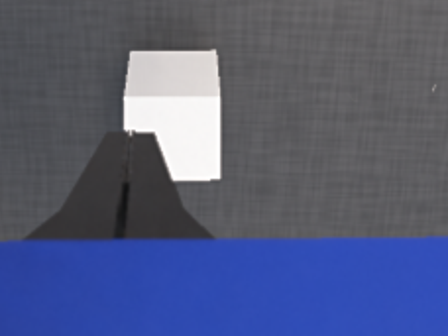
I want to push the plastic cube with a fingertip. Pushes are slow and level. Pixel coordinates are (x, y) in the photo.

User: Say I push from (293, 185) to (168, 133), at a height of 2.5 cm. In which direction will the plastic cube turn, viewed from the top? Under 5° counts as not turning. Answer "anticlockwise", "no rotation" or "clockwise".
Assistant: clockwise
